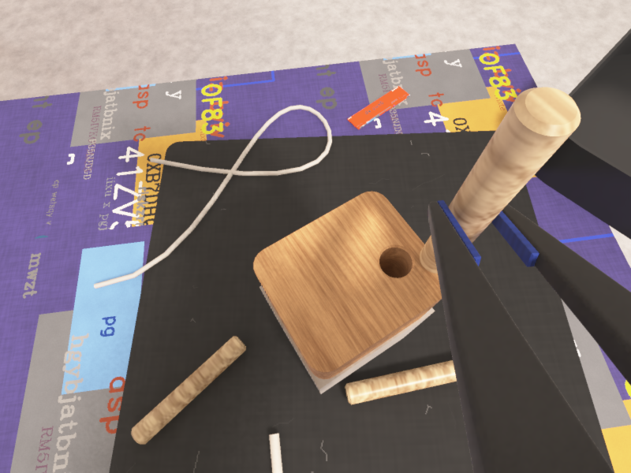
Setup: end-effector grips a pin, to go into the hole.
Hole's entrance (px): (396, 261)
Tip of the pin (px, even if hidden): (434, 259)
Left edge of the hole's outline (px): (379, 261)
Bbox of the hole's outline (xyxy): [379, 246, 412, 277]
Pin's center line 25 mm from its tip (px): (454, 234)
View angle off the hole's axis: 24°
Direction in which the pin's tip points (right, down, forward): [0.02, 0.41, 0.91]
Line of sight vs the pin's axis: 27°
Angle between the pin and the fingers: 60°
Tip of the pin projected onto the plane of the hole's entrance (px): (433, 260)
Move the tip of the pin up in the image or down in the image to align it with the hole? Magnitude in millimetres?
0.3 mm down
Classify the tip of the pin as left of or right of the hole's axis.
Right
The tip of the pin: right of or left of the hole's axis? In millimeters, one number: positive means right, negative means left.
15.7
